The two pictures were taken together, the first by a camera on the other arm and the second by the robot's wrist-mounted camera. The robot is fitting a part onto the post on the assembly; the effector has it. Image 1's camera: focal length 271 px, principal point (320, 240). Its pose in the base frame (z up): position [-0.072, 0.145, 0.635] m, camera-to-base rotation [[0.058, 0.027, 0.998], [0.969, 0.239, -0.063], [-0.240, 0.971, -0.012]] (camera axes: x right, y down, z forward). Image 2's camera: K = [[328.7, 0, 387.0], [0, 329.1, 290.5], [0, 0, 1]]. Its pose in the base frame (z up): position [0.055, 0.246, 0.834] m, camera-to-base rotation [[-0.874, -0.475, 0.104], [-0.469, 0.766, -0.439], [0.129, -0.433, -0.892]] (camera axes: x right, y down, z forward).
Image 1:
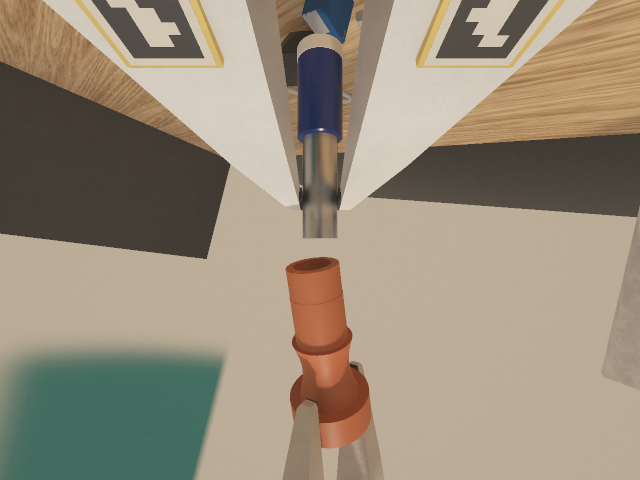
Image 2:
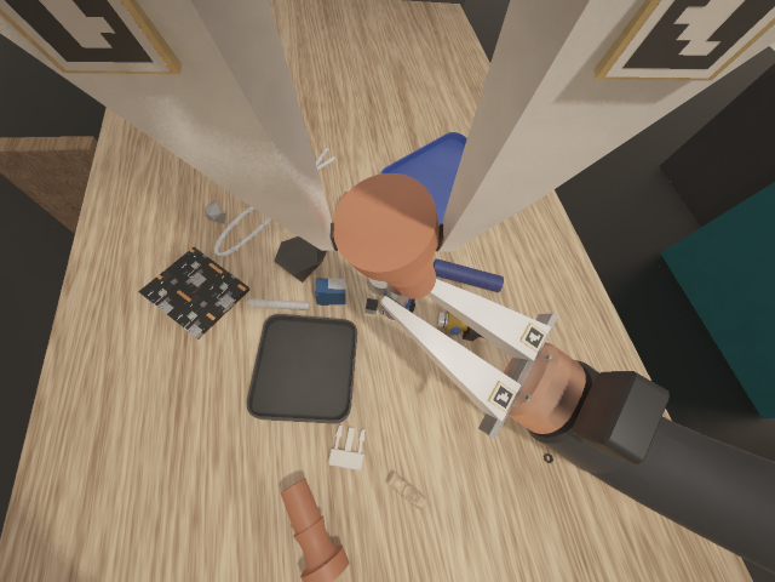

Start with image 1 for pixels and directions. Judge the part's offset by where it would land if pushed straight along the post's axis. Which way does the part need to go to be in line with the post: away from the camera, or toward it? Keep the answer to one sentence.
It needs to go away from the camera.
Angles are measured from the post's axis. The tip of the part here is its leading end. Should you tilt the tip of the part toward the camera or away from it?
away
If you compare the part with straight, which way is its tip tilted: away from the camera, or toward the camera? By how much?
Toward the camera, 12 degrees
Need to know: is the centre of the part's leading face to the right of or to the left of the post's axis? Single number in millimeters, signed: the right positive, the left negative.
-4
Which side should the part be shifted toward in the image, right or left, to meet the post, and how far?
Right, 4 mm
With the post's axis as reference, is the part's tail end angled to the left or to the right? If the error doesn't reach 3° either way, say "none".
right
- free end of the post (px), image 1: (319, 238)
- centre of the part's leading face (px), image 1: (312, 264)
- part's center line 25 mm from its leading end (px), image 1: (318, 310)
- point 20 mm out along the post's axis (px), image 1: (319, 275)
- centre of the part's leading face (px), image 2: (415, 278)
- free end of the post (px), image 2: (400, 282)
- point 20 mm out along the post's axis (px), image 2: (401, 273)
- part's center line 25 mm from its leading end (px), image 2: (408, 267)
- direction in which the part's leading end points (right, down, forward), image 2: [0.23, 0.24, 0.94]
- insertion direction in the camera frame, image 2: [-0.01, 0.24, 0.97]
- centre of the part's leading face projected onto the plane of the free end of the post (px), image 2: (413, 284)
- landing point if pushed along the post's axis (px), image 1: (312, 237)
